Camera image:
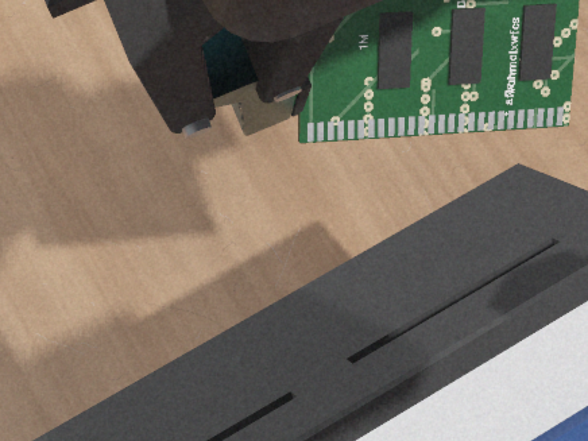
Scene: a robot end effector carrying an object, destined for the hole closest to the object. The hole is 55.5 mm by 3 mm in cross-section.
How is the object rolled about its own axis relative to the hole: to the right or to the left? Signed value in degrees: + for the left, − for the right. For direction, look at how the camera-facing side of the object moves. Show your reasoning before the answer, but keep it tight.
Across its leading end, its midline runs from [302, 142] to [563, 125]
Matched to the hole, that would run from [315, 151] to [546, 117]
So it's rolled about 15° to the left
Final answer: +15

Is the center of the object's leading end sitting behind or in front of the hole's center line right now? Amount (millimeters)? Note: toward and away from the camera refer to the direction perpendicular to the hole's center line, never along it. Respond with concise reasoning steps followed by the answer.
Leading end at [434, 134], hole at [454, 299]
Gap along the axis ≈ 45.1 mm
Pushed straight in, it lands at [489, 321]
Its miss has a component of 30.7 px toward the viewer
Scale that way ≈ 2.48 px/mm
Offset = 30.7 / 2.48 = 12.4 mm
Final answer: in front, 12.4 mm

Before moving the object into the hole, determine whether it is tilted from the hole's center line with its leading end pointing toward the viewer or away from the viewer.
toward

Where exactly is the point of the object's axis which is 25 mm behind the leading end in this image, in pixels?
[440, 4]

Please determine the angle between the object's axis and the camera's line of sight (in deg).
75°

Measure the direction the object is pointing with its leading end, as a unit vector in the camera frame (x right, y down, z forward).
[0.03, 0.92, 0.38]

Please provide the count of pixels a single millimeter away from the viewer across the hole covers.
2.4

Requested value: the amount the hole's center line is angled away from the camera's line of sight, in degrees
59°

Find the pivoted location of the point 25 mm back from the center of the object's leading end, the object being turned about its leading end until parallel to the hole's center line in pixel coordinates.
[400, 17]
